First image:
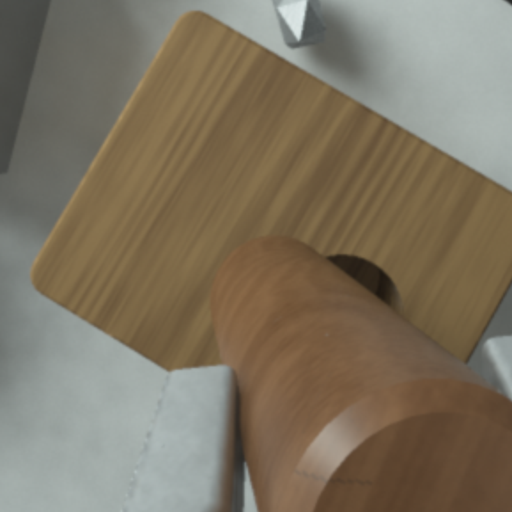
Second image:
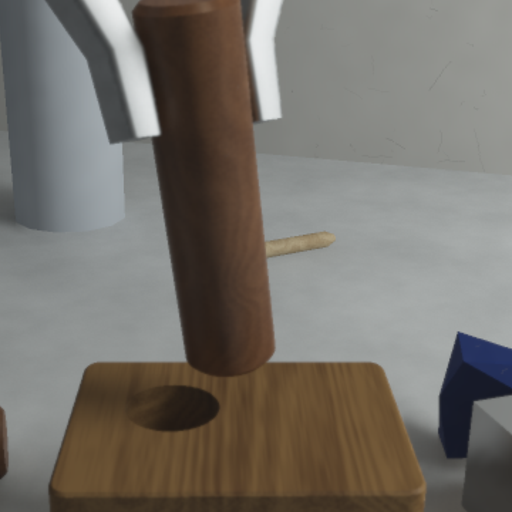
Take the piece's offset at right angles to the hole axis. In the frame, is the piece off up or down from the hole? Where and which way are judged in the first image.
up

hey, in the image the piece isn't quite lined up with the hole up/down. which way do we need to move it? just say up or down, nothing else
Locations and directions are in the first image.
down

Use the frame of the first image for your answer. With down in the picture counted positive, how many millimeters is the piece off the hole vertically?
-7.5 mm

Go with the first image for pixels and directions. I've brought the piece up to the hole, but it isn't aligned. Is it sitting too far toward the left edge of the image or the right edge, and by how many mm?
The left edge, 15.5 mm

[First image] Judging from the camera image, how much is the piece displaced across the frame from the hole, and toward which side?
15.5 mm toward the left

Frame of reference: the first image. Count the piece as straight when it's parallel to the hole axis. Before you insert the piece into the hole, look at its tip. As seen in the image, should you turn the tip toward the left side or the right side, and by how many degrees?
The right side, 9 degrees

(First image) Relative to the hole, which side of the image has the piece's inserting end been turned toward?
Left

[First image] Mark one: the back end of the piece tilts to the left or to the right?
right
